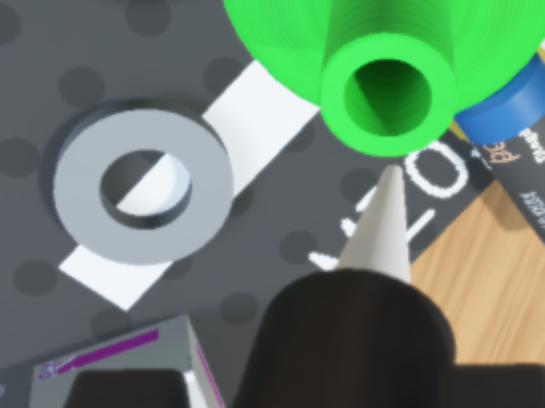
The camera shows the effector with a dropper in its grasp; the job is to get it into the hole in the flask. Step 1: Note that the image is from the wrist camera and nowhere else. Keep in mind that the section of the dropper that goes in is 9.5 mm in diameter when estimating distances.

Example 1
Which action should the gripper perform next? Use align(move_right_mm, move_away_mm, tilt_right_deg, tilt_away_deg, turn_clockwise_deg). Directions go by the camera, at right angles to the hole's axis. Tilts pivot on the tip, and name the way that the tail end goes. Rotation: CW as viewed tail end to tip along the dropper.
align(-0.9, 0.0, 6, 0, 0)
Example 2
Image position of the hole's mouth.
x=387, y=98
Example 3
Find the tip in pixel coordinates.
x=393, y=172
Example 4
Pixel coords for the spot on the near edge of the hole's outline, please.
x=388, y=58
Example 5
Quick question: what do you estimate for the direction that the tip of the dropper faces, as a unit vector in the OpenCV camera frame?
[0.07, -0.51, 0.86]
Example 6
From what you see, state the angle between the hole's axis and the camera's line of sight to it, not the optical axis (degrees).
28°
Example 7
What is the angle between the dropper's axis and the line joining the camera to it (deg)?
33°
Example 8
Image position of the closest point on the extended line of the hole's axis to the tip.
x=385, y=172
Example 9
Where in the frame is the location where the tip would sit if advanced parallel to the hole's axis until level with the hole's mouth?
x=395, y=98
